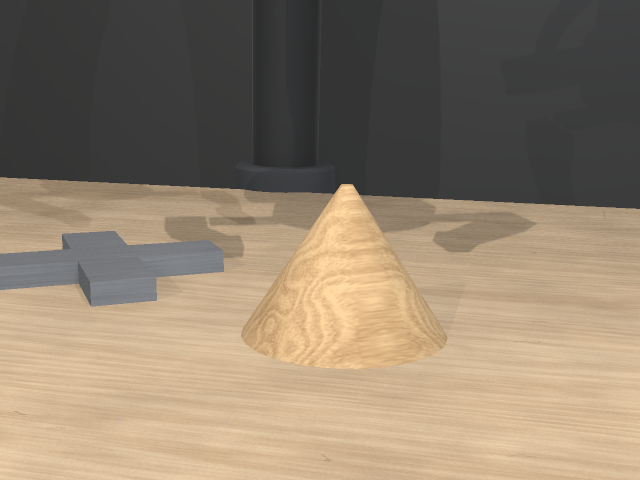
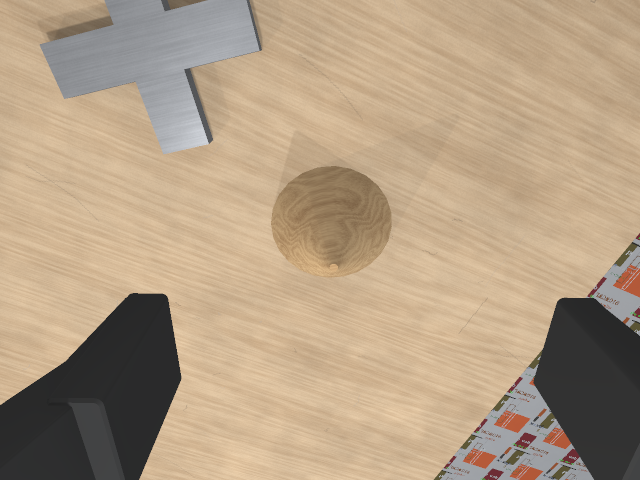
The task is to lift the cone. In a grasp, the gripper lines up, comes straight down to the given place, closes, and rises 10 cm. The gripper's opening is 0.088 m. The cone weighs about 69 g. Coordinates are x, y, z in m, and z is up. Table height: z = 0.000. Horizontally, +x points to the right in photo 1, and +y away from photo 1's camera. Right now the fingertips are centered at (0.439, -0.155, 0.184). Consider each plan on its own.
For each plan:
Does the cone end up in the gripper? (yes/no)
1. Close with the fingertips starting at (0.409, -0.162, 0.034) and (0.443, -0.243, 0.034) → no
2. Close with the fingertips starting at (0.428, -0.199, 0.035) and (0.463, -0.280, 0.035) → no
